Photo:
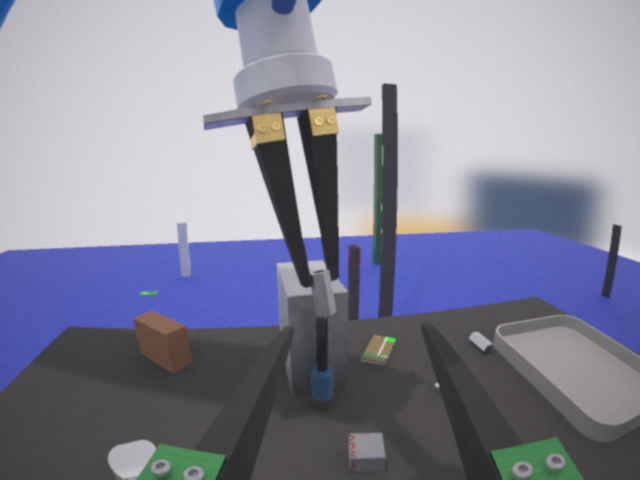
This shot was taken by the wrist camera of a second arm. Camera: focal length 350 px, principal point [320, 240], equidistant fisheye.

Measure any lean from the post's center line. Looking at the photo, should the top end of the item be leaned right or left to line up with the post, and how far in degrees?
Right, 10°

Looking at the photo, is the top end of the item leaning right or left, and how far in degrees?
Left, 10°

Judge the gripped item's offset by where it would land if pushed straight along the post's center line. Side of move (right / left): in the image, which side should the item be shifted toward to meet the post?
Left

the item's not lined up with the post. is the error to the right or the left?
to the right

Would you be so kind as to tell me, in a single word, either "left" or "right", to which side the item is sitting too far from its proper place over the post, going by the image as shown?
right
